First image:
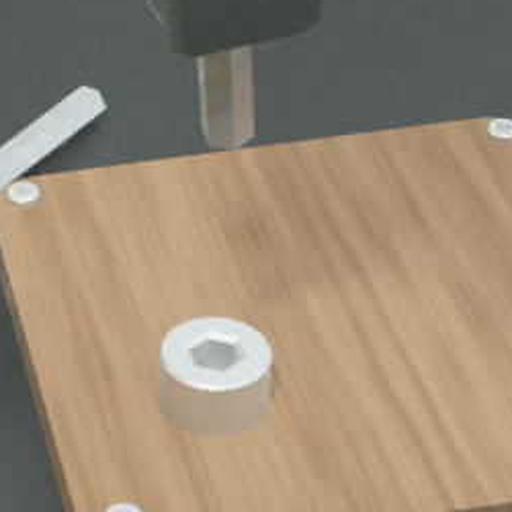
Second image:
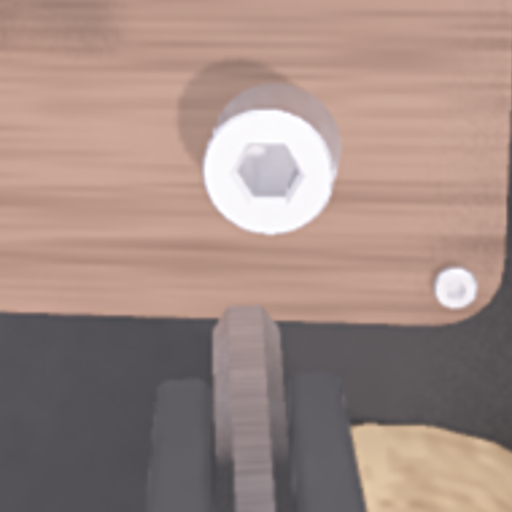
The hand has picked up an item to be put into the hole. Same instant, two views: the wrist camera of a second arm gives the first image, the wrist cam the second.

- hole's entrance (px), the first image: (215, 350)
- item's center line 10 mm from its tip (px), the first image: (225, 72)

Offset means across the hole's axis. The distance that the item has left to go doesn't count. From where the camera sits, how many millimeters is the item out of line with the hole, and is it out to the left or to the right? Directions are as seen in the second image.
2.6 mm, to the right
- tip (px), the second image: (245, 327)
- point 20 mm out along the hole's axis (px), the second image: (241, 251)
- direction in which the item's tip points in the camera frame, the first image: [0.17, 0.63, 0.76]
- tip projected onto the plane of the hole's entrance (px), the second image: (290, 178)
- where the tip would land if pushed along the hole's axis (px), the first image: (217, 363)
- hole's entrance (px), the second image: (267, 174)
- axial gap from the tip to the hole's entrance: 36.0 mm
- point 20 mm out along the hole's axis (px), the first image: (220, 229)

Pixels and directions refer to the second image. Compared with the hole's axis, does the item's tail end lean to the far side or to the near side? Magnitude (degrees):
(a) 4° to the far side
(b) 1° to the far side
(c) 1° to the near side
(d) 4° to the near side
a
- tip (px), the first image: (228, 134)

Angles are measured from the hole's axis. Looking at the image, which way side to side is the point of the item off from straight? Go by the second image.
Left

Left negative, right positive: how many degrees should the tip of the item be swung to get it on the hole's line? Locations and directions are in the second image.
11°
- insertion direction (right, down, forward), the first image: [0.07, 0.77, 0.64]
